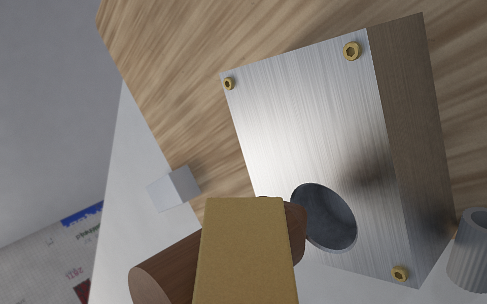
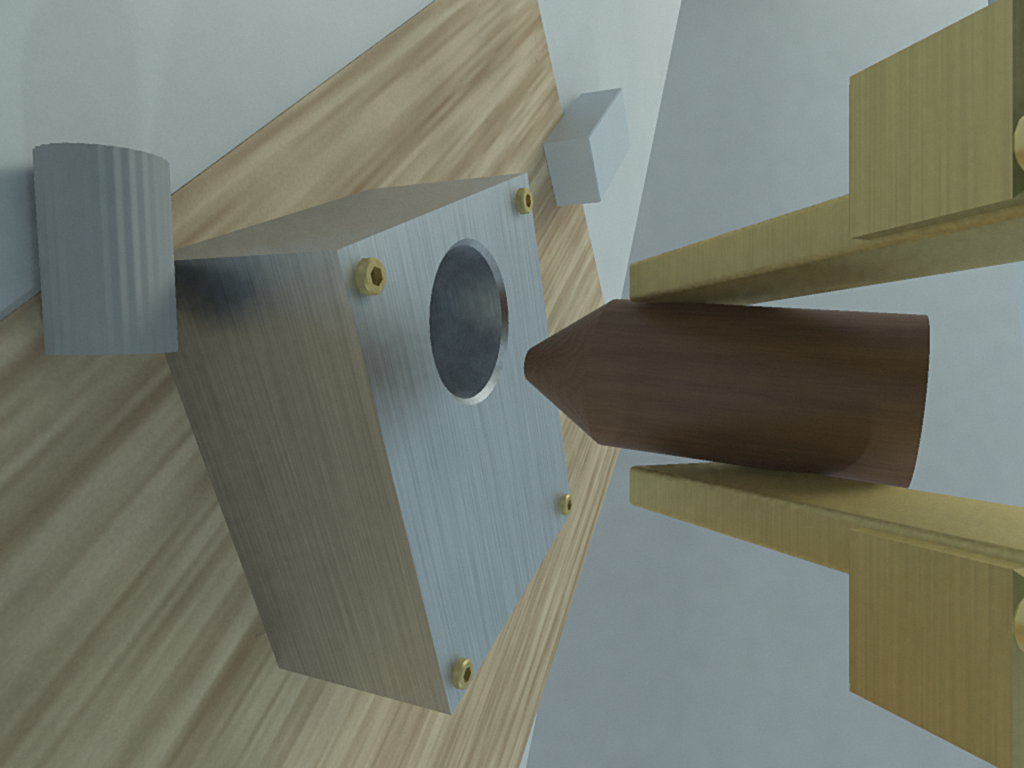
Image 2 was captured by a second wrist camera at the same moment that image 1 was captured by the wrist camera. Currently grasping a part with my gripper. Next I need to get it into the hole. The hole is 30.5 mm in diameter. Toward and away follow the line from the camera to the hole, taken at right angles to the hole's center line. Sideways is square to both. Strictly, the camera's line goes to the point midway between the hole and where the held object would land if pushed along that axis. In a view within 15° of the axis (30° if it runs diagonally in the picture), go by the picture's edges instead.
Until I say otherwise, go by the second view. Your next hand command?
Tilt the part's rear end 4° up in the image, pivoting on its tip. Move the part 8 mm up in the image and 3 mm toward the camera. Then slide it straight in.
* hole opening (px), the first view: (321, 218)
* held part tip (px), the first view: (300, 212)
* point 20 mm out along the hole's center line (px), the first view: (291, 243)
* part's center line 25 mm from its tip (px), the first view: (257, 242)
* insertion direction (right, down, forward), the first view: [0.70, -0.36, 0.62]
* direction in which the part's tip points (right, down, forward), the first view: [0.69, -0.30, 0.66]
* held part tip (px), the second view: (530, 364)
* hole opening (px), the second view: (473, 322)
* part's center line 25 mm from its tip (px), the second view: (656, 377)
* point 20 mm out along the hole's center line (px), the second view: (567, 322)
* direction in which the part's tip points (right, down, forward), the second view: [-0.90, -0.10, 0.42]
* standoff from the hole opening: 11 mm
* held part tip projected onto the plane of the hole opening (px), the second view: (480, 363)
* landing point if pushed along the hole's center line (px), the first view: (316, 199)
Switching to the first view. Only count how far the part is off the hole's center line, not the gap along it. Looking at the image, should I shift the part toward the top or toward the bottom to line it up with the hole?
Shift it toward the bottom of the image.
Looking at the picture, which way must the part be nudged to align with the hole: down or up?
Down
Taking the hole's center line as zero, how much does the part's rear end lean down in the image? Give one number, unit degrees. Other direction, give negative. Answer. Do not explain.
-2
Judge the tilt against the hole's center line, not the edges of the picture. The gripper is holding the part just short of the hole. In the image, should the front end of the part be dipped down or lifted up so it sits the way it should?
up
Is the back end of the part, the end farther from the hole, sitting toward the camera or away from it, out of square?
Toward the camera
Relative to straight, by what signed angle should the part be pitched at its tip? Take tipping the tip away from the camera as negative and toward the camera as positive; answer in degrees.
+4°
